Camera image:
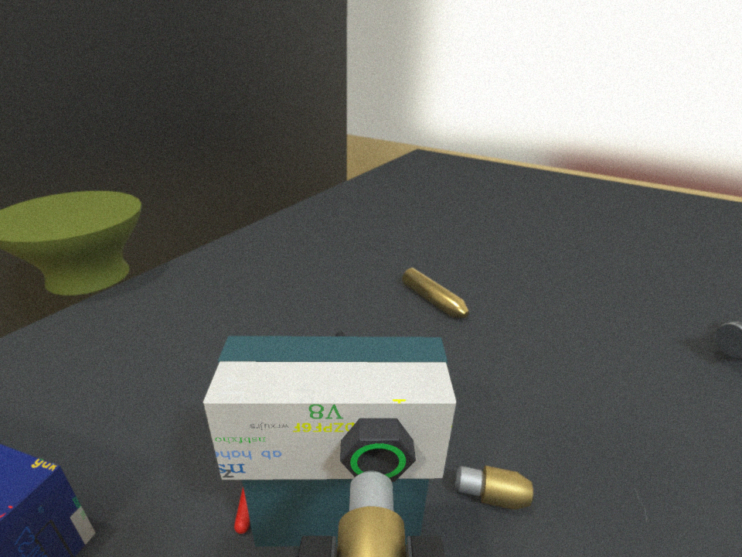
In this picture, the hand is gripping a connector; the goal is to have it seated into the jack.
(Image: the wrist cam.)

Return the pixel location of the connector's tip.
(371, 480)
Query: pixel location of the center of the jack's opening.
(378, 462)
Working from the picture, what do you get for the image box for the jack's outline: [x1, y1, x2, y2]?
[357, 448, 399, 475]
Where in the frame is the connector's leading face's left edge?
(356, 480)
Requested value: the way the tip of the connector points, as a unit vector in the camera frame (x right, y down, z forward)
[0.00, -0.48, 0.88]
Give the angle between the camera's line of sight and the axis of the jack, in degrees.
54°
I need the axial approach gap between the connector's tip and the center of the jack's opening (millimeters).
4 mm
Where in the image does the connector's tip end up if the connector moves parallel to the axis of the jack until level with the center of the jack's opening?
(371, 466)
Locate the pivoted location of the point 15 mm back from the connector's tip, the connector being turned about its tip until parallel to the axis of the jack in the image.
(373, 531)
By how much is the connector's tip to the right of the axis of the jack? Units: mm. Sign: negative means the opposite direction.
-2
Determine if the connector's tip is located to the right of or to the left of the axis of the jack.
left
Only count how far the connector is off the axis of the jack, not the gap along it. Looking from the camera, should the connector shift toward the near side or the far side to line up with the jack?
Near side
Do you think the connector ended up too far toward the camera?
No
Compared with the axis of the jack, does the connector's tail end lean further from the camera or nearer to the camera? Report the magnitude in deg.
nearer, 2°
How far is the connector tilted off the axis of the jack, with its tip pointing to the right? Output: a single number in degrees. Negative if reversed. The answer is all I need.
2
